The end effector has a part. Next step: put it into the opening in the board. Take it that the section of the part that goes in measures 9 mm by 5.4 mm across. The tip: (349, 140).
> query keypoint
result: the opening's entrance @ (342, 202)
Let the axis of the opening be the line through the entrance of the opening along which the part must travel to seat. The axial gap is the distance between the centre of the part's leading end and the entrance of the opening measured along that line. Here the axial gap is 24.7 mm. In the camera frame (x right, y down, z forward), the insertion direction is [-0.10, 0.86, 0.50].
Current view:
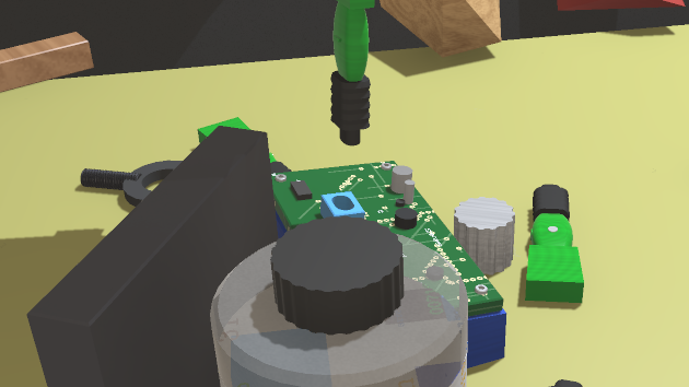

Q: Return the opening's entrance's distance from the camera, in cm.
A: 33.6 cm

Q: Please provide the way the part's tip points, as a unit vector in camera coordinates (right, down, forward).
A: [-0.05, 0.89, 0.45]

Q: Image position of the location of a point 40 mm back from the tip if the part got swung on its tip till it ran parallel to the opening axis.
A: (356, 24)

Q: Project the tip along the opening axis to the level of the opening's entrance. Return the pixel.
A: (346, 205)

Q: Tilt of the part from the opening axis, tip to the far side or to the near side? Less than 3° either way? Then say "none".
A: near side

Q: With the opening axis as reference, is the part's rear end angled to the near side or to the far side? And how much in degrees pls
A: far side, 4°

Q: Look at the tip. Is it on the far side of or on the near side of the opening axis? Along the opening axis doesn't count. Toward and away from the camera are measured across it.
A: near side

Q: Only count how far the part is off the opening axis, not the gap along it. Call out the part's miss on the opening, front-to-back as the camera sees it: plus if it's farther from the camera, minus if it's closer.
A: -2 mm

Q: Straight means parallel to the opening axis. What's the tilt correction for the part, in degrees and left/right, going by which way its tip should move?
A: 3° left
